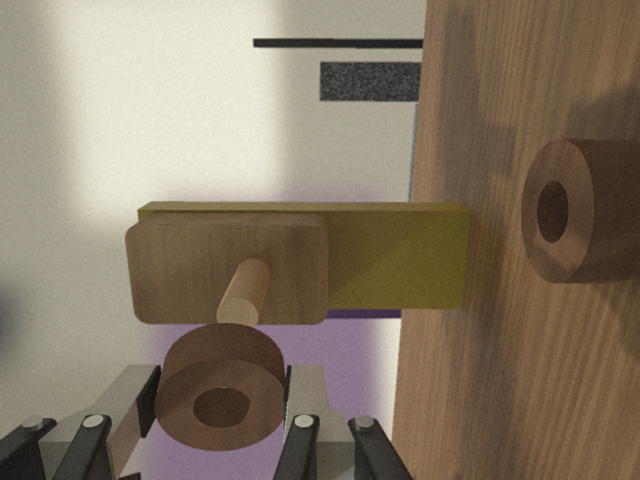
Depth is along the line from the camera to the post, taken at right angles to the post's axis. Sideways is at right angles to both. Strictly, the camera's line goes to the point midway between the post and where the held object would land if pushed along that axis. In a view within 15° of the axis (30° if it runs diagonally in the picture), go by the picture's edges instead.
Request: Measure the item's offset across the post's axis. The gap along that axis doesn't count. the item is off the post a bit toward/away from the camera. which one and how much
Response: away, 1.6 mm
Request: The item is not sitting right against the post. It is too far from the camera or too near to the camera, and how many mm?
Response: Too far from the camera, by 1.6 mm.
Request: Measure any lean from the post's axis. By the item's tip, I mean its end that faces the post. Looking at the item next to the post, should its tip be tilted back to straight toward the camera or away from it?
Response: Its tip should be tilted back away from the camera.
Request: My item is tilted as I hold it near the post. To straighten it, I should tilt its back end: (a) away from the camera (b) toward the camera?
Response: b
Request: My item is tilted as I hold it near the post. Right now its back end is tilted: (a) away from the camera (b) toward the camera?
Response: a
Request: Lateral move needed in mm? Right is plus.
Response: -2.4 mm
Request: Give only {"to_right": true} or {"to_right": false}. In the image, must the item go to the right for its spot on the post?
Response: {"to_right": false}
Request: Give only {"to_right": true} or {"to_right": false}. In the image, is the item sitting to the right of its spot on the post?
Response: {"to_right": true}
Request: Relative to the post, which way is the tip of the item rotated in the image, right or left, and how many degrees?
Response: Left, 11 degrees
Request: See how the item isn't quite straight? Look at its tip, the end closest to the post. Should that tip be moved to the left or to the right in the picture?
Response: Right
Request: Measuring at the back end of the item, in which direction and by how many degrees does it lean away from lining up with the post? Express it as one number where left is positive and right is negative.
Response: -11°
